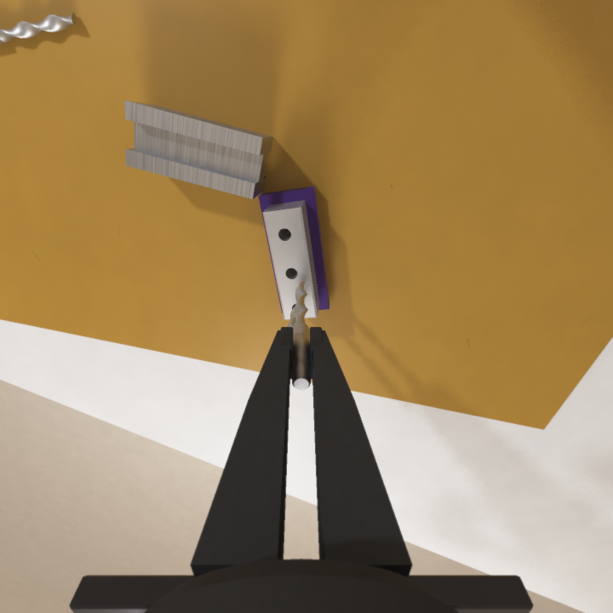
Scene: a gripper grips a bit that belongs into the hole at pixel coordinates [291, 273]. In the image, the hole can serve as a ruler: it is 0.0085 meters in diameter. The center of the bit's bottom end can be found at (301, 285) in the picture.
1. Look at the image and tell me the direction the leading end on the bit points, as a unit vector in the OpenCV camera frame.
[0.00, -0.50, 0.87]
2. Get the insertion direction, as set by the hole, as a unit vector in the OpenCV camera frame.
[0.10, -0.46, 0.88]
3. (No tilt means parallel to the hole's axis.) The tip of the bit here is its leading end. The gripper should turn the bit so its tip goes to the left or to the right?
So the tip goes to the right.
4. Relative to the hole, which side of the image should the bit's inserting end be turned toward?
Right
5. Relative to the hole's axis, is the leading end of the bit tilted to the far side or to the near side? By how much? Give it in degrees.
0°
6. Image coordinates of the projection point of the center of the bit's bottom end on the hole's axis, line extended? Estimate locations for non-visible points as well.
(290, 275)
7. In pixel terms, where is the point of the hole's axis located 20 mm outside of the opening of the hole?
(287, 285)
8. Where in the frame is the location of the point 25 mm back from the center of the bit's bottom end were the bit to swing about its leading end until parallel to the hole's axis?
(297, 301)
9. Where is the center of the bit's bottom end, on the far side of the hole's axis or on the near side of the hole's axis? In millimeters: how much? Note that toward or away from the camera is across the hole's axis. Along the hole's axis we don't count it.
far side, 4.6 mm
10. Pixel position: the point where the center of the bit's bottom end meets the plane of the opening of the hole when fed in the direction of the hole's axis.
(301, 283)
